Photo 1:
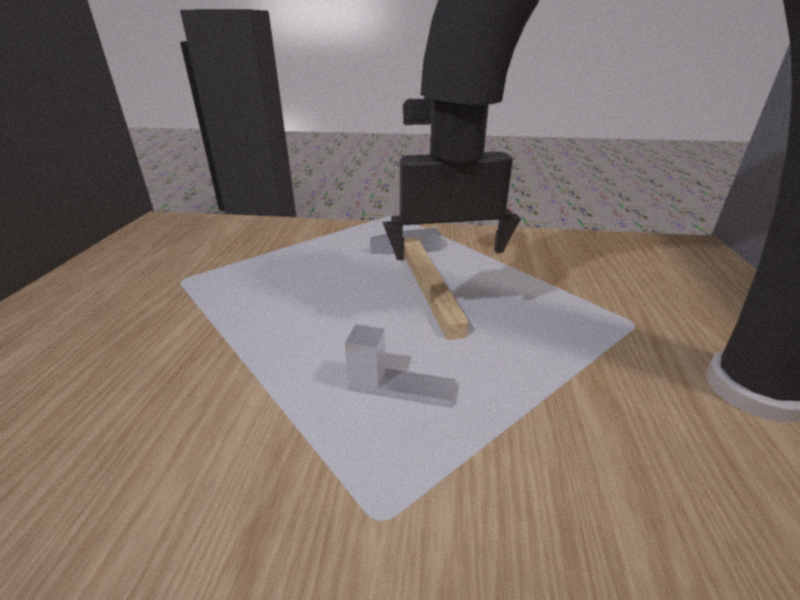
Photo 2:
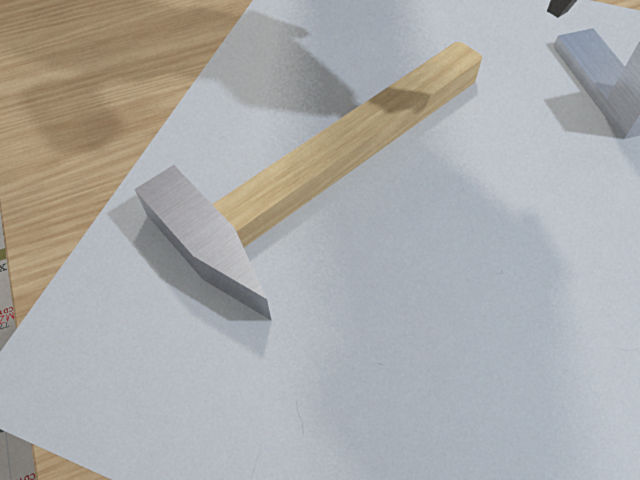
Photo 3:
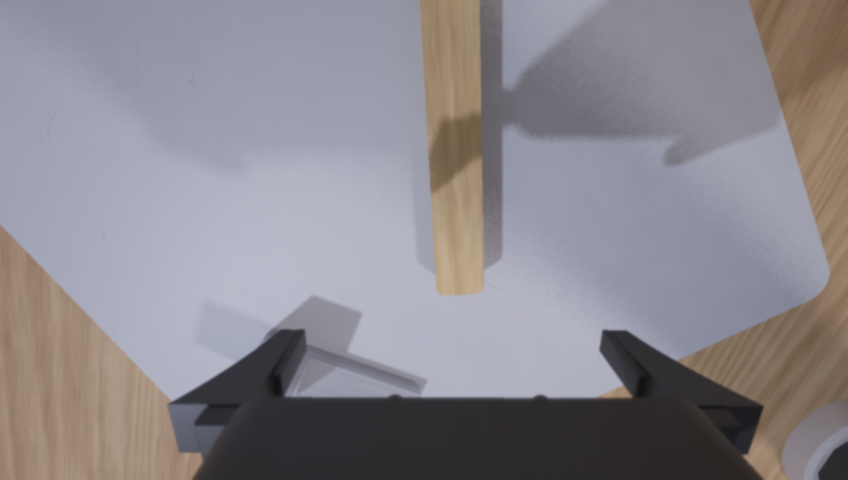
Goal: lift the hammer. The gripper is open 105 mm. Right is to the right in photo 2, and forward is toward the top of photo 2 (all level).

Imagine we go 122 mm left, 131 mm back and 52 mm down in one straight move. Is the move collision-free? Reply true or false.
true
